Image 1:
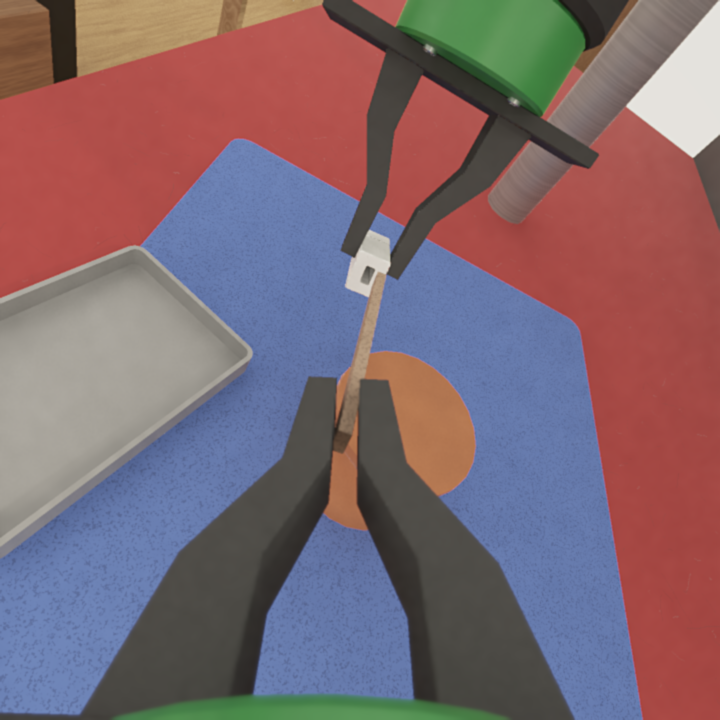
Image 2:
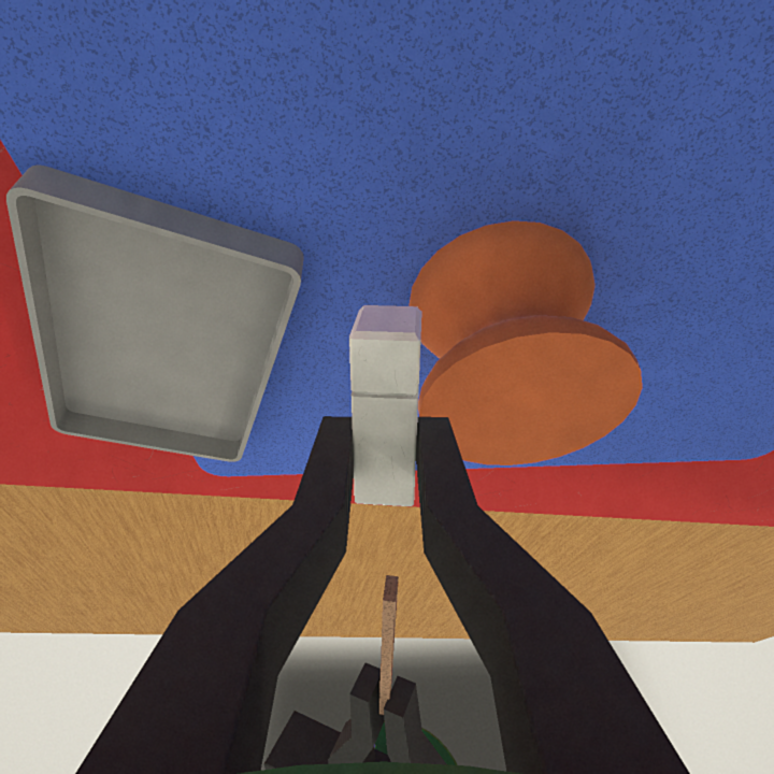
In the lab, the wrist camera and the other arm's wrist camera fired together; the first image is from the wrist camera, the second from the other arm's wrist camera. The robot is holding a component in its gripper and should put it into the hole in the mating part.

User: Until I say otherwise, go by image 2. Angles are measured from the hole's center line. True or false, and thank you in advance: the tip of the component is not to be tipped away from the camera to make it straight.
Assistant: False

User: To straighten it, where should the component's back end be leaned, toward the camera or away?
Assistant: It should be leaned toward the camera.

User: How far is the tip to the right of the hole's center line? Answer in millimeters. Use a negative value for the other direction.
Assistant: 1.3

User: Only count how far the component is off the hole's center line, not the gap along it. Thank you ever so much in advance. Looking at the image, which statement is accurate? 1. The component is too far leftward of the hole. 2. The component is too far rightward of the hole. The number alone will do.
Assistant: 2

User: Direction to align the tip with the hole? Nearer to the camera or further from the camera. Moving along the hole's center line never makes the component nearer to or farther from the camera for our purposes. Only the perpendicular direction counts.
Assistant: further

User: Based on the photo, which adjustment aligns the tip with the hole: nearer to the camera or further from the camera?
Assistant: further

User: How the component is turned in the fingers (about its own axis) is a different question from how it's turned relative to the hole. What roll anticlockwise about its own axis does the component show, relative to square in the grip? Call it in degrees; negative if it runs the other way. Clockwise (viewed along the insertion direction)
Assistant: -16
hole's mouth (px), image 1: (367, 275)
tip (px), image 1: (378, 281)
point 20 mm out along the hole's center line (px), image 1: (365, 291)
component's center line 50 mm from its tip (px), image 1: (358, 365)
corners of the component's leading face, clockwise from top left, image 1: (377, 271), (386, 274), (379, 290), (371, 287)
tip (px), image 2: (390, 588)
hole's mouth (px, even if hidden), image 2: (386, 481)
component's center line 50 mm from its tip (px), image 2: (386, 669)
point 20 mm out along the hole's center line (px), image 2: (386, 541)
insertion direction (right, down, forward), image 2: [0.01, -0.88, -0.48]
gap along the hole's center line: 28.0 mm
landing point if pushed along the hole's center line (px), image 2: (392, 505)
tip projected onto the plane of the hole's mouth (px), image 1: (379, 259)

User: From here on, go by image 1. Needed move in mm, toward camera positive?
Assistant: -7.3 mm

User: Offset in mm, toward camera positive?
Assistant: 7.3 mm
